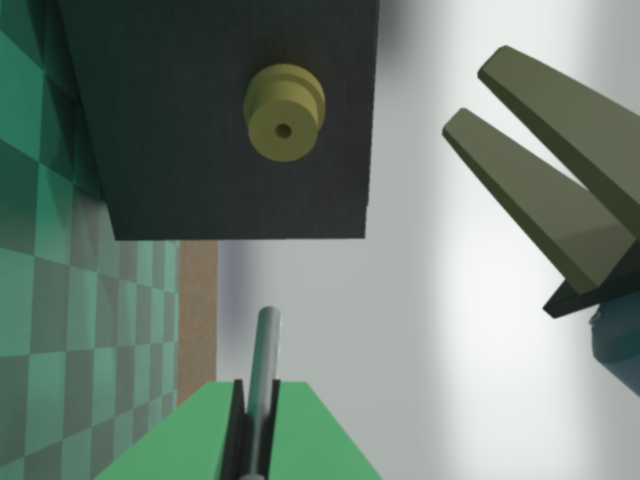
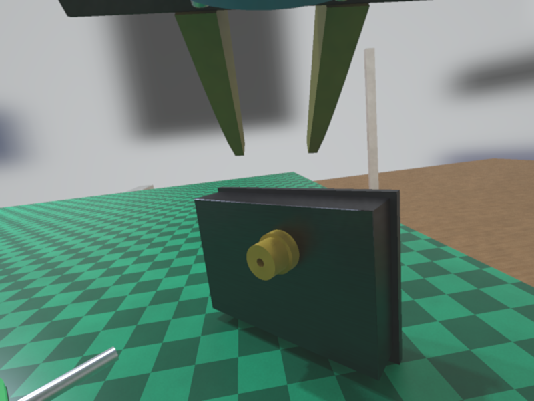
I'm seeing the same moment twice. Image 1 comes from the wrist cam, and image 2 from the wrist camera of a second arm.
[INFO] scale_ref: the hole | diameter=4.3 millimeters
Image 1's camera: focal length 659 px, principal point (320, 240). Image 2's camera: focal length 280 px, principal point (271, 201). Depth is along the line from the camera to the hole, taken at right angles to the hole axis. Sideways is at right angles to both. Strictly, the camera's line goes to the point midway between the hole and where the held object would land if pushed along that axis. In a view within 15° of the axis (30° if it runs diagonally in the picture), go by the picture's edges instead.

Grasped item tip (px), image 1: (270, 315)
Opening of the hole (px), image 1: (283, 131)
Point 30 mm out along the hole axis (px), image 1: (278, 199)
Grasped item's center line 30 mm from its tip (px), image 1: (255, 461)
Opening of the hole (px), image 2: (260, 262)
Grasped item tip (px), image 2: (115, 353)
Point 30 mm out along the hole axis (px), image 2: (208, 294)
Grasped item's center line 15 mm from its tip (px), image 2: (50, 391)
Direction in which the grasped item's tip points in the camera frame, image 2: [0.67, -0.24, 0.70]
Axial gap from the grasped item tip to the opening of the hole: 64 mm
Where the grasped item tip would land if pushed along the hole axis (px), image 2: (261, 263)
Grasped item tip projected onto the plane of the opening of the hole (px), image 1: (282, 133)
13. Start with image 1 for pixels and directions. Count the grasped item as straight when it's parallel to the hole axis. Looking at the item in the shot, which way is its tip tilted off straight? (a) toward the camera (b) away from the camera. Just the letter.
b
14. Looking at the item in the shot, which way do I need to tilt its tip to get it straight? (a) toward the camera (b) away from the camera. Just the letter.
a
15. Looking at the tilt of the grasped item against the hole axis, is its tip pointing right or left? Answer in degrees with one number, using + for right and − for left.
1
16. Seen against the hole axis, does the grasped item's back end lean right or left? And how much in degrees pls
Left, 1 degree
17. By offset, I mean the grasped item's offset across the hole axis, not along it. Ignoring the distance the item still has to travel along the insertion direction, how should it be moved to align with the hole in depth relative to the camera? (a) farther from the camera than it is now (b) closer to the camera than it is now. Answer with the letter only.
b
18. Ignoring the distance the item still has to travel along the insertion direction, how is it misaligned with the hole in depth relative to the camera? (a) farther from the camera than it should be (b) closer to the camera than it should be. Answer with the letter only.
a
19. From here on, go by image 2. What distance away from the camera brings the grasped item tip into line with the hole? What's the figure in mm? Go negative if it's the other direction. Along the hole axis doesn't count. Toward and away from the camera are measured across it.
0
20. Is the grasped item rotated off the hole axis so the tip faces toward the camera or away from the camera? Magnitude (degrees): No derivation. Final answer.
Toward, 4 degrees
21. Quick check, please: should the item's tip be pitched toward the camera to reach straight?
No
